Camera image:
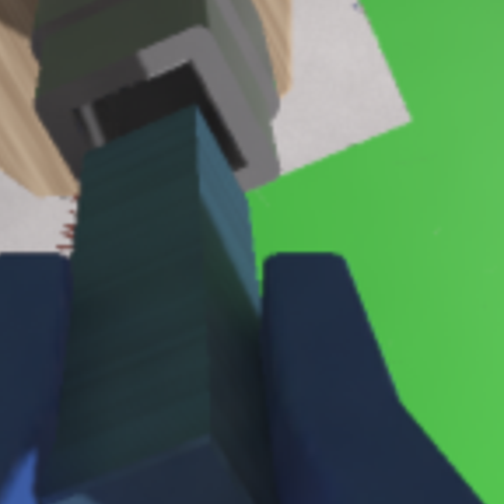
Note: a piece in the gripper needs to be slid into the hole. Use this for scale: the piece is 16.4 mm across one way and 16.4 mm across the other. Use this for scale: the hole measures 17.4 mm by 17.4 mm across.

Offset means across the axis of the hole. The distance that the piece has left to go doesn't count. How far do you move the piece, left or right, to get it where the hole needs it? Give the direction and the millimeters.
0.9 mm left

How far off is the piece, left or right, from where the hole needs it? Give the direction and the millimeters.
0.9 mm right

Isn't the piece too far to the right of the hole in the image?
Yes

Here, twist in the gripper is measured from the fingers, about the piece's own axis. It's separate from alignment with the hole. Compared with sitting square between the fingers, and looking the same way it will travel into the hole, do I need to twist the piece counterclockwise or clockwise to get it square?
clockwise

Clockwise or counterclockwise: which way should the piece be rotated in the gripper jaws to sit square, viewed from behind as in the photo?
Clockwise

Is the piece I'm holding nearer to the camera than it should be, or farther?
It's farther than it should be.
